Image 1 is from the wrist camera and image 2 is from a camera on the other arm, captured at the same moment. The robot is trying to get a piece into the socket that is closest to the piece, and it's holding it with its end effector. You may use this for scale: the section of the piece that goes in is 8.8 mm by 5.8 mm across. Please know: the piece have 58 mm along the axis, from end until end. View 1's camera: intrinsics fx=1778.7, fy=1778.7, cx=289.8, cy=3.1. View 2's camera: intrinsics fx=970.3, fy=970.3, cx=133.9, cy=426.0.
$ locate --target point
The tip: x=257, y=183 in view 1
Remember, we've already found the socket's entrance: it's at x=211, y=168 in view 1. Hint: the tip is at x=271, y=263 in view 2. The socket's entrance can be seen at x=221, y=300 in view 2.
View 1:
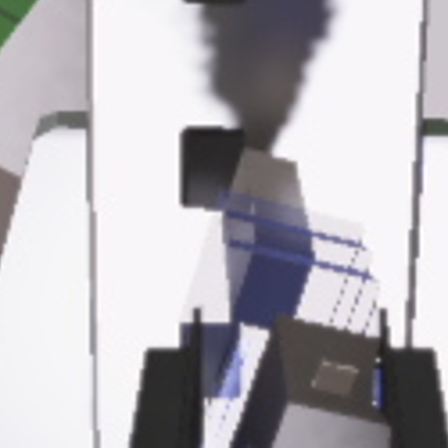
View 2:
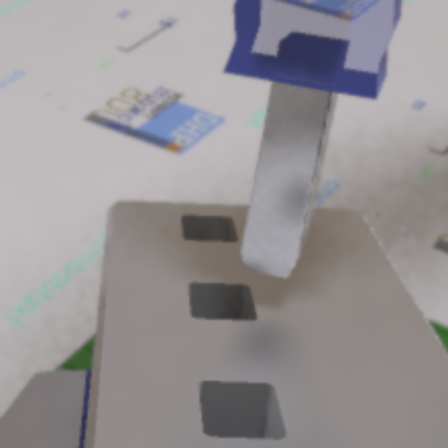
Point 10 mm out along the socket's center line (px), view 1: x=207, y=211
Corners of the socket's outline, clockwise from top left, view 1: x=179, y=125, x=245, y=126, x=243, y=211, x=179, y=210
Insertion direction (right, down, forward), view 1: [0.00, -0.35, 0.94]
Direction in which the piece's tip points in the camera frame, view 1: [-0.08, -0.34, 0.94]
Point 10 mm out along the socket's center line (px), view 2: x=229, y=211
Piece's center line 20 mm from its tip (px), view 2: x=310, y=68
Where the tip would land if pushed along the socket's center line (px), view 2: x=266, y=300
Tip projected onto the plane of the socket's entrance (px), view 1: x=258, y=165
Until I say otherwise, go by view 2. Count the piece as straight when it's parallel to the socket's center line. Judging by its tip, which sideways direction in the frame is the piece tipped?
Left
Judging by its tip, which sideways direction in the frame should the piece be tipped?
Right
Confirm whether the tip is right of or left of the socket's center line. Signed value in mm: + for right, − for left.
+4.9
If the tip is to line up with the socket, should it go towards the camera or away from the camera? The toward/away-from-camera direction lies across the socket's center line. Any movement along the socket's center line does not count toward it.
Towards
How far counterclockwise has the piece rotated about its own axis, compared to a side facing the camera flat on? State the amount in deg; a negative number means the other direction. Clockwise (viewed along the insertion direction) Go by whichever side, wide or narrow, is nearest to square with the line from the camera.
-6
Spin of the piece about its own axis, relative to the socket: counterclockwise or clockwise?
Clockwise
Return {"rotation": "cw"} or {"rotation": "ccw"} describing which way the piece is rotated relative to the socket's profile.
{"rotation": "cw"}
